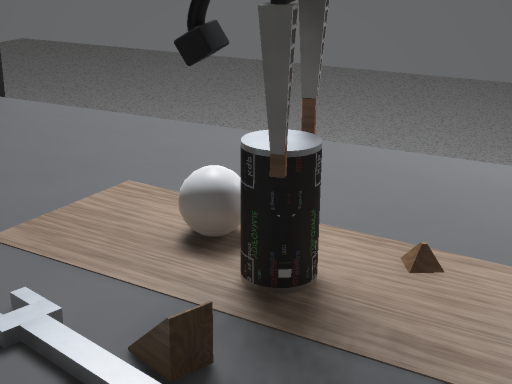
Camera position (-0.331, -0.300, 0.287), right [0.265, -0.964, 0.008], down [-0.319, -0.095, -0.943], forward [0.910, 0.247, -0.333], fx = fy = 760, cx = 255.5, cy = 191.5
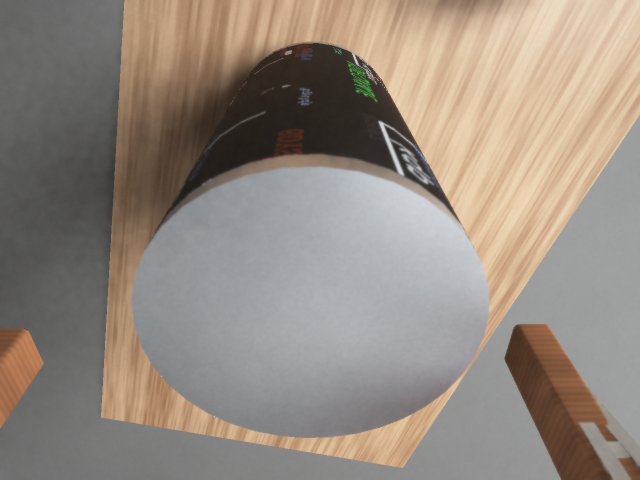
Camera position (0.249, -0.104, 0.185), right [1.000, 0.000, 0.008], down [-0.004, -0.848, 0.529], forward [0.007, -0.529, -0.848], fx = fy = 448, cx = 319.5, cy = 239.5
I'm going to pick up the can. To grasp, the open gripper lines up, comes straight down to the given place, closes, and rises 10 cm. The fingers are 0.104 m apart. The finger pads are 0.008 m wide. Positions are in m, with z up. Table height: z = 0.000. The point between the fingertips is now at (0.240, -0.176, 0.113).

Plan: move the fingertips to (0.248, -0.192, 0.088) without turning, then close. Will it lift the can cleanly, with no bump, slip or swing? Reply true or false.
false

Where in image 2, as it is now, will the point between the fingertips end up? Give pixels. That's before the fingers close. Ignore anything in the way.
(311, 321)

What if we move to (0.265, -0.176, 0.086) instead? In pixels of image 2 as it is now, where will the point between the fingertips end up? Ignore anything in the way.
(374, 271)

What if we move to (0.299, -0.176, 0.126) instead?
(569, 393)

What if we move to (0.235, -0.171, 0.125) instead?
(244, 369)

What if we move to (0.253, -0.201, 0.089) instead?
(330, 345)

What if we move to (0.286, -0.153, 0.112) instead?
(504, 253)

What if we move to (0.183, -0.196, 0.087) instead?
(90, 331)

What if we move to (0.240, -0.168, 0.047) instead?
(290, 183)
